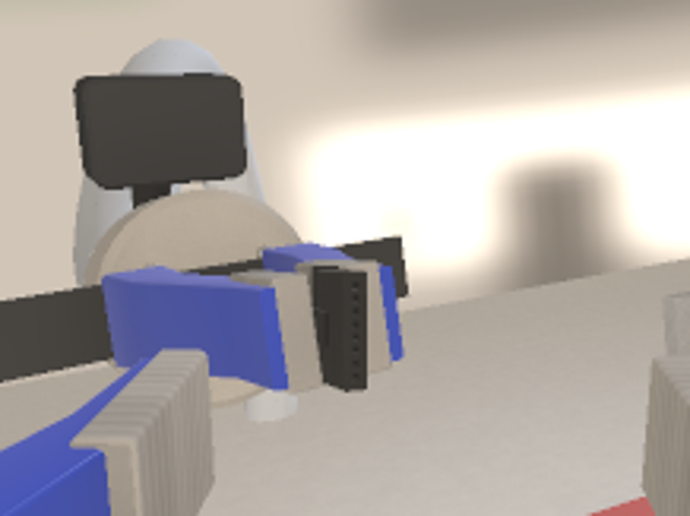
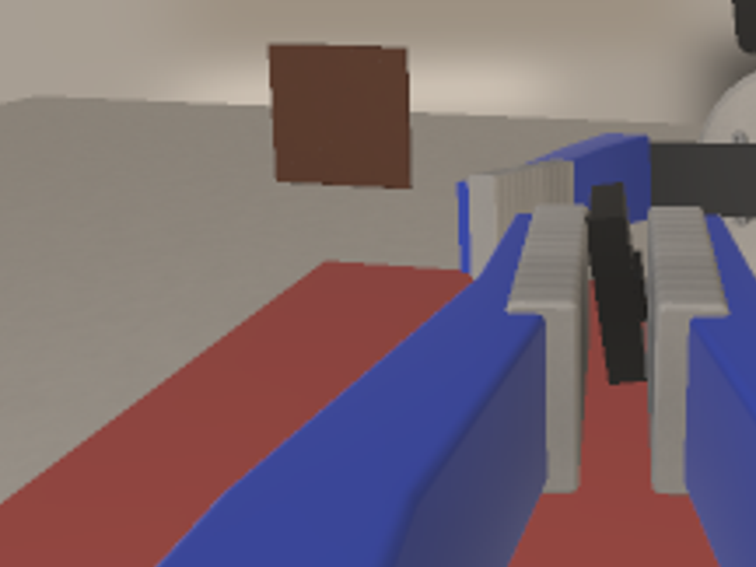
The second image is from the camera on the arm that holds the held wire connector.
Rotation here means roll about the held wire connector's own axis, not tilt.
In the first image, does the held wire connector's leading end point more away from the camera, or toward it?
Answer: toward

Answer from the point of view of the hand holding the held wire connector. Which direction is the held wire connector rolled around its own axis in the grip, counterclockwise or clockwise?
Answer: counterclockwise

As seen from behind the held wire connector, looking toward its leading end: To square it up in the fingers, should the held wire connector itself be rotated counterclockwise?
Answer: no
